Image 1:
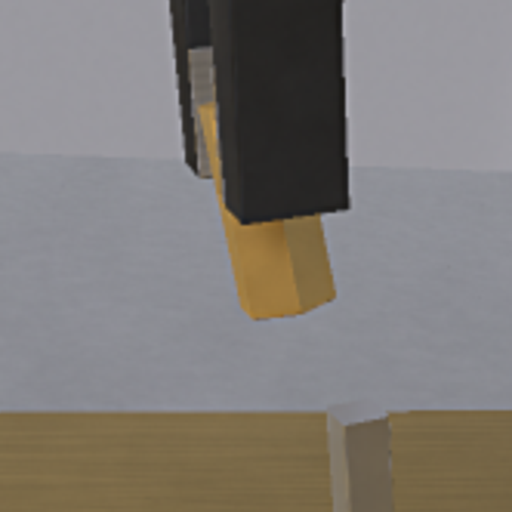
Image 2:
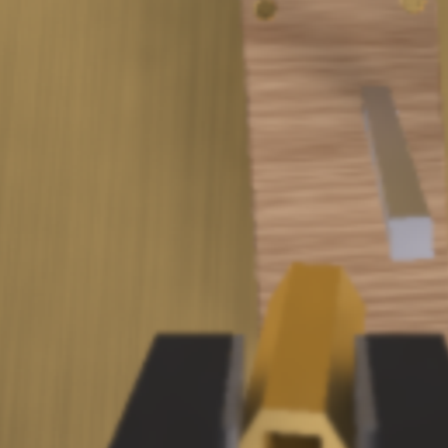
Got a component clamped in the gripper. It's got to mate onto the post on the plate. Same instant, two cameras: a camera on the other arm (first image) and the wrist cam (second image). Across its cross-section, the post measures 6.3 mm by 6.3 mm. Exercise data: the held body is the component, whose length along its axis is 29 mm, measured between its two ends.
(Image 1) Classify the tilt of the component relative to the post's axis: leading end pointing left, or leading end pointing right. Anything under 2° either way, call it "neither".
Right
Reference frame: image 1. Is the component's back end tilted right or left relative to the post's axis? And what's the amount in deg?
Left, 7°
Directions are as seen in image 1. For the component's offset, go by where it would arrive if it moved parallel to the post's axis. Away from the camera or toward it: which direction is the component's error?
Away from the camera.
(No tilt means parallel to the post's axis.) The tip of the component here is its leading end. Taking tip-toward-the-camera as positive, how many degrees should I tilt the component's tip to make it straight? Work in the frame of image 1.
-5 degrees
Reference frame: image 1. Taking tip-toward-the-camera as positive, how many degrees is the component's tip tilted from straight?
5 degrees
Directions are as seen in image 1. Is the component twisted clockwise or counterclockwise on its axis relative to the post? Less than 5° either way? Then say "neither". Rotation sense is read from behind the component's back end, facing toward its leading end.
neither
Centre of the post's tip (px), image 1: (357, 411)
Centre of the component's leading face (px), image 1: (288, 304)
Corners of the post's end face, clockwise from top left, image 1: (325, 406), (370, 397), (390, 416), (342, 426)
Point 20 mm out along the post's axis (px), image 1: (347, 261)
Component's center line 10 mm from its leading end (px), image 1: (273, 233)
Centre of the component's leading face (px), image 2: (317, 301)
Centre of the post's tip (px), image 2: (411, 238)
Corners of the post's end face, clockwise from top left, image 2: (389, 218), (431, 216), (433, 258), (391, 260)
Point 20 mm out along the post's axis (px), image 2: (429, 307)
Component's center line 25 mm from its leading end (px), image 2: (296, 435)
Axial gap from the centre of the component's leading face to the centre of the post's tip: 10 mm
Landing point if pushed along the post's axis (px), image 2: (316, 266)
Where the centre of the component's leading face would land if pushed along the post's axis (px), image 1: (293, 375)
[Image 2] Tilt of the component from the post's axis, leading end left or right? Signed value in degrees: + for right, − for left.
7
